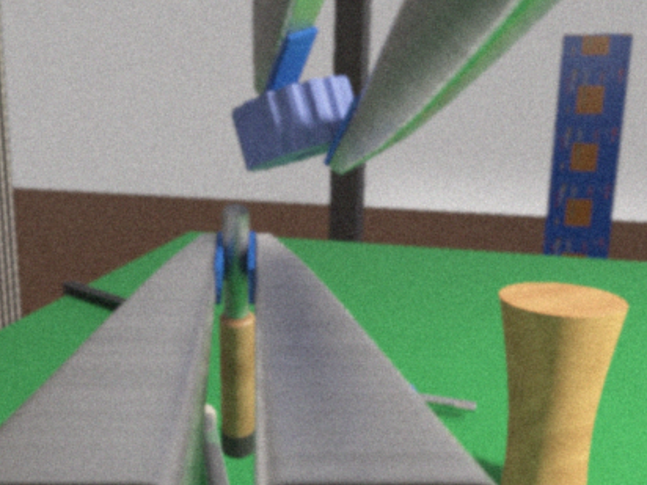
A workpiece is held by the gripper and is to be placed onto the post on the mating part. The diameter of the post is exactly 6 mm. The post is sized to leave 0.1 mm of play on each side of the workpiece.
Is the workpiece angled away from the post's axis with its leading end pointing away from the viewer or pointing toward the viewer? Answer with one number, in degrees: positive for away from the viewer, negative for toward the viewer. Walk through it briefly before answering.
If it were straight, the workpiece would be seen about 70° from end-on
It's seen about 95° from end-on
Its back end leans 95 - 70 = 25° away from the viewer, so its leading end points toward the viewer
So: -25
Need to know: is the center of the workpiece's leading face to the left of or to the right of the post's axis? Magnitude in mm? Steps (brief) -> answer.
Leading end at (305, 154), post at (235, 207)
Gap along the axis ≈ 7.7 mm
Pushed straight on, it lands at (304, 184)
Its miss has a component of 68.4 px to the right
Scale that way ≈ 4.3 px/mm
Offset = 68.4 / 4.3 = 15.9 mm
So: Right, 15.9 mm
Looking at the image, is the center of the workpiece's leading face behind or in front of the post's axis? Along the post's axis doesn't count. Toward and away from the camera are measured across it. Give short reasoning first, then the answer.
Leading end at (305, 154), post at (235, 207)
Gap along the axis ≈ 7.7 mm
Pushed straight on, it lands at (304, 184)
Its miss has a component of 23.6 px away from the viewer
Scale that way ≈ 1.67 px/mm
Offset = 23.6 / 1.67 = 14.1 mm
So: Behind
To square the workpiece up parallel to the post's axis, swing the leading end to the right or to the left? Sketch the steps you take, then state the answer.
Leading end at (305, 154)
10 mm back along its center line: (293, 113)
If it were straight, that would be at (306, 113)
The difference has a component of 12.3 px to the left
At about 4.3 px/mm, that's 12.3 / 4.3 = 2.9 mm
Its back end leans asin(2.9 / 10) = 17° that way, so its leading end points to the right
So: Left
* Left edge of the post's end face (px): (225, 207)
